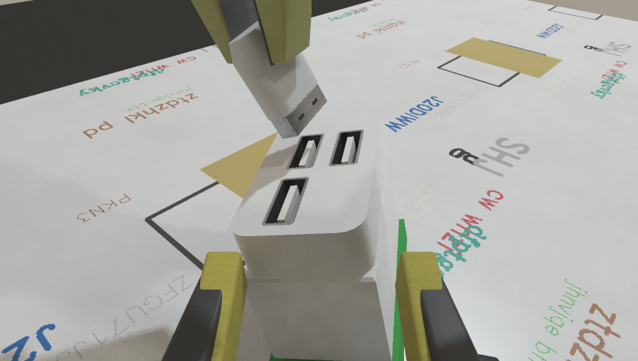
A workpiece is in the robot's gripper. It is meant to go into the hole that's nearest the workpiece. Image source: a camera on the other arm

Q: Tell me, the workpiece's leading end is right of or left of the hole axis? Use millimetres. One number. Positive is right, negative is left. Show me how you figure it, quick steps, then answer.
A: Tip at (305, 119), hole at (306, 150)
Gap along the axis ≈ 11.3 mm
Pushed straight in, it lands at (312, 146)
Its miss has a component of 6.9 px right
Scale that way ≈ 2.67 px/mm
Offset = 6.9 / 2.67 = 2.6 mm
Final answer: 2.6
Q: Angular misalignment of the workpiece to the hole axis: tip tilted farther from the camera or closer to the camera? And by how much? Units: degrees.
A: Closer, 5°
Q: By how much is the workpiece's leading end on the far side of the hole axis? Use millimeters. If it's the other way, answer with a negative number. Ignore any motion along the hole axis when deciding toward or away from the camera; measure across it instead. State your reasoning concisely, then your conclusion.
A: Tip at (305, 119), hole at (306, 150)
Gap along the axis ≈ 11.3 mm
Pushed straight in, it lands at (312, 146)
Its miss has a component of 2.4 px farther from the camera
Scale that way ≈ 1.27 px/mm
Offset = 2.4 / 1.27 = 1.9 mm
Final answer: 1.9
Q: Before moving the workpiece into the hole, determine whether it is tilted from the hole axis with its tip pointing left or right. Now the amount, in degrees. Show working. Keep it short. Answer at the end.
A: Tip at (305, 119)
30 mm back along its center line: (261, 45)
If it were straight, that would be at (284, 37)
The difference has a component of 24.8 px left
At about 3.06 px/mm, that's 24.8 / 3.06 = 8.1 mm
Its rear end leans asin(8.1 / 30) = 16° that way, so its tip points right
Final answer: Right, 16°
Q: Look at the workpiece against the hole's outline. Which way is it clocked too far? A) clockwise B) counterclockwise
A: A
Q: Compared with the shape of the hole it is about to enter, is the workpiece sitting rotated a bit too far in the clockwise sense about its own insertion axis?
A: Yes
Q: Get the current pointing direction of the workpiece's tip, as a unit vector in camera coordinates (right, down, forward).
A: [0.47, 0.76, 0.46]
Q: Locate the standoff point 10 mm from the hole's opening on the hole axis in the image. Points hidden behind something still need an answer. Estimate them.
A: (299, 126)
